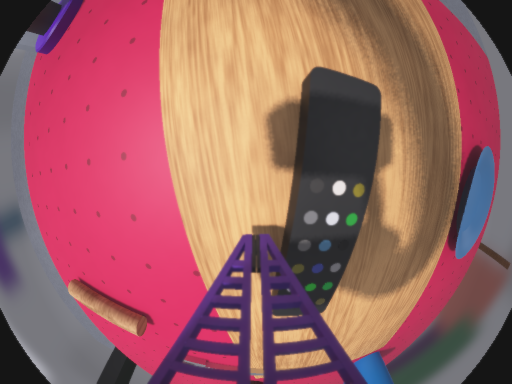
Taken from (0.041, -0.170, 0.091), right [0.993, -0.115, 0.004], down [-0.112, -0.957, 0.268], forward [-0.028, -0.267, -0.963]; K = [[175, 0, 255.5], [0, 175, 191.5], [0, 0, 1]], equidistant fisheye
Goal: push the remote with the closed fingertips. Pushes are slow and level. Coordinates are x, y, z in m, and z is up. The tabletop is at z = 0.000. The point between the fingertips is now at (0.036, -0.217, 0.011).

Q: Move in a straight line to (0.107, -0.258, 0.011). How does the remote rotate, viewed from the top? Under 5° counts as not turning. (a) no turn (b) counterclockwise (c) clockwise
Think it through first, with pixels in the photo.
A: The push goes from (255, 237) to (363, 270).
In the photo, it goes mostly right.
The center of mass is at (325, 219).
The push's line passes below the center of mass.
Pushing right, below the center of mass, turns it counterclockwise.
Answer: b
